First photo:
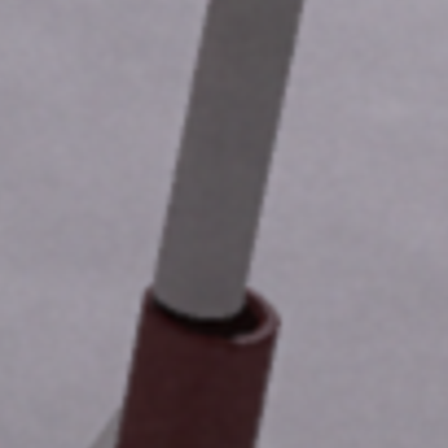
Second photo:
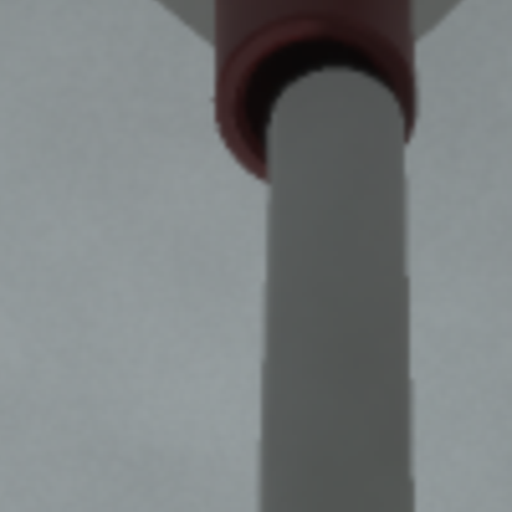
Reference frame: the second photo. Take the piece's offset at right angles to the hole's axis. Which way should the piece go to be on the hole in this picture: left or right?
left

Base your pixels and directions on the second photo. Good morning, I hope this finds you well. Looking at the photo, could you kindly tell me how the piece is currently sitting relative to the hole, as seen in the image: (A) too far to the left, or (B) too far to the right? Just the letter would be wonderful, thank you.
B

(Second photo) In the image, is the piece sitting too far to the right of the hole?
Yes

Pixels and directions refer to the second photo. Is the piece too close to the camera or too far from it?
Too far
